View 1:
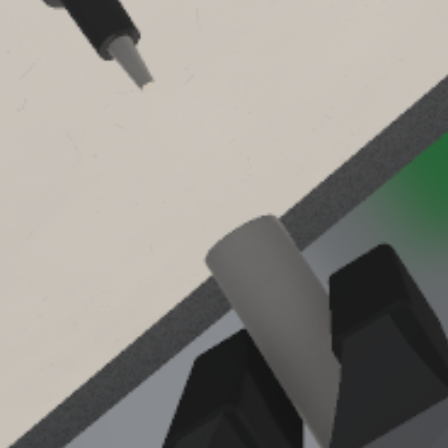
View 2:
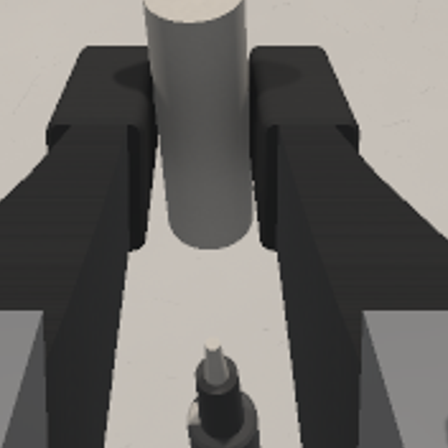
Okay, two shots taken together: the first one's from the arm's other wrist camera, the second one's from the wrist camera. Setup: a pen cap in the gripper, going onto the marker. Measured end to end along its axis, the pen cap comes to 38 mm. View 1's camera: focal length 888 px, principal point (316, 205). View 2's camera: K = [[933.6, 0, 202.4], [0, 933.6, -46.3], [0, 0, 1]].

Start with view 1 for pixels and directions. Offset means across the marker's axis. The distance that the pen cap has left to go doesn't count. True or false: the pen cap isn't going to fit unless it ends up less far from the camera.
True
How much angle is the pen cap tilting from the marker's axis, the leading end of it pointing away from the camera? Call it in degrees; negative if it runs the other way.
0
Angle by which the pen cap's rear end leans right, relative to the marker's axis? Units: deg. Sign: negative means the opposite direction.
-1
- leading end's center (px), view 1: (240, 238)
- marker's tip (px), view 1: (148, 86)
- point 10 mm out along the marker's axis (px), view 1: (185, 141)
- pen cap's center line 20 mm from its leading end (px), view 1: (320, 362)
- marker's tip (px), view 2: (212, 343)
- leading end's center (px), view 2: (211, 216)
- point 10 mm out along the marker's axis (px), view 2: (207, 302)
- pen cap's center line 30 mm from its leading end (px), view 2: (197, 46)
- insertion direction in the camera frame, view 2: [0.08, 0.83, 0.56]
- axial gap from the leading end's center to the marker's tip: 0.0251 m
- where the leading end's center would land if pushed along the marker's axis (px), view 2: (223, 327)
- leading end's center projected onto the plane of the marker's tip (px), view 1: (146, 99)
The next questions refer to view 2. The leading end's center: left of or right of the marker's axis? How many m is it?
right, 0.0019 m
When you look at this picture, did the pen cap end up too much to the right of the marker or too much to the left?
right
